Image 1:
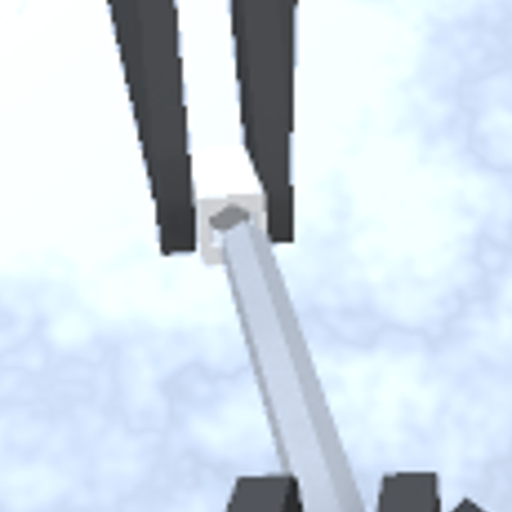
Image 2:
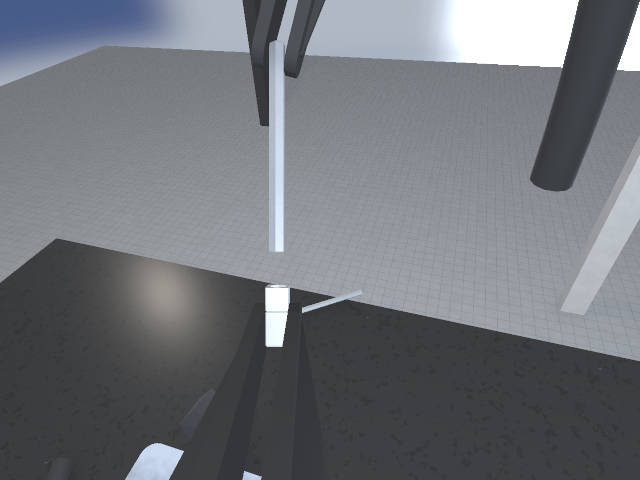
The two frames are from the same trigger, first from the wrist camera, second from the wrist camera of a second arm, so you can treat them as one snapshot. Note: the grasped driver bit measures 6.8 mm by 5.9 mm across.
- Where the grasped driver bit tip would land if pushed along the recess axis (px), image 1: [232, 210]
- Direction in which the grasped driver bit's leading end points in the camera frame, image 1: [-0.27, -0.32, 0.91]

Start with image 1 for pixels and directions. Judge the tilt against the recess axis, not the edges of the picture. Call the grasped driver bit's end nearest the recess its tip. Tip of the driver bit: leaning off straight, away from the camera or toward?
Toward
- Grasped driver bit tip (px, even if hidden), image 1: [243, 243]
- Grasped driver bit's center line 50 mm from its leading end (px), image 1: [298, 414]
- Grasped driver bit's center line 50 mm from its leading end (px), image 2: [277, 129]

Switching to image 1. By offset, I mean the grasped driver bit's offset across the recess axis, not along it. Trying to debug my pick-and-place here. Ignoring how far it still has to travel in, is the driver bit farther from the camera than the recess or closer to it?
Closer

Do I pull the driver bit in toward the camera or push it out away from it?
Push it out away from the camera, 2.9 mm.
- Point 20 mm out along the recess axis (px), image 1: [250, 279]
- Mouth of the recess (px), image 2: [277, 286]
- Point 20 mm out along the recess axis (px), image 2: [277, 237]

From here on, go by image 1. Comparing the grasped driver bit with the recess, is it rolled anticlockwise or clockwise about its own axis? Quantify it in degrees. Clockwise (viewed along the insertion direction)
Clockwise, 5°
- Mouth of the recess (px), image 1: [233, 229]
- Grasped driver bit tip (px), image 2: [277, 252]
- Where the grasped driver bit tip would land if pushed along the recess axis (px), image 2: [277, 287]

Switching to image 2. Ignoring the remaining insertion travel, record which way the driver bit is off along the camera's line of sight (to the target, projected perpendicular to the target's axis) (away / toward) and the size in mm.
Toward, 2.9 mm

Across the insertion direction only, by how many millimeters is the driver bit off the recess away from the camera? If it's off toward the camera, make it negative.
-2.9 mm
